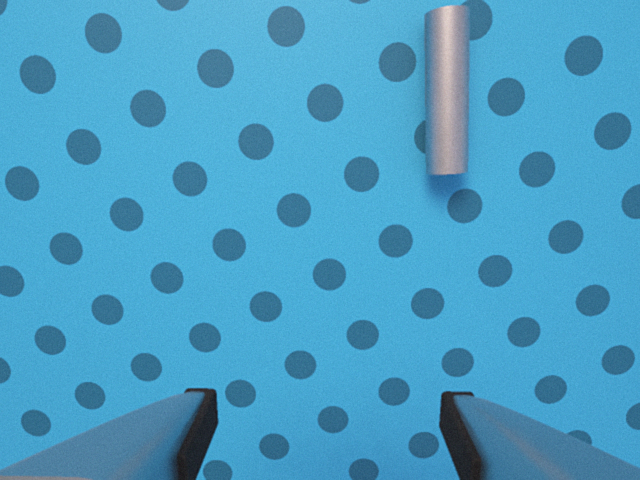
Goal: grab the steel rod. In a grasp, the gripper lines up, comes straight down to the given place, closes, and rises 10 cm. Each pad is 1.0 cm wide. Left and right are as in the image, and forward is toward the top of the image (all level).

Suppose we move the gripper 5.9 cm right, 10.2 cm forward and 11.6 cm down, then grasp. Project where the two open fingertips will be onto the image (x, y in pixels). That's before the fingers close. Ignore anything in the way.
(380, 94) and (510, 93)

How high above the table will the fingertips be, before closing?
1.2 cm

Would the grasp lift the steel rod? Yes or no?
Yes

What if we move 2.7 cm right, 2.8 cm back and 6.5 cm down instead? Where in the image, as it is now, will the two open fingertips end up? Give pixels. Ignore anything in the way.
(316, 377) and (460, 378)

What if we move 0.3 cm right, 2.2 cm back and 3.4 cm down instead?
(250, 406) and (420, 408)
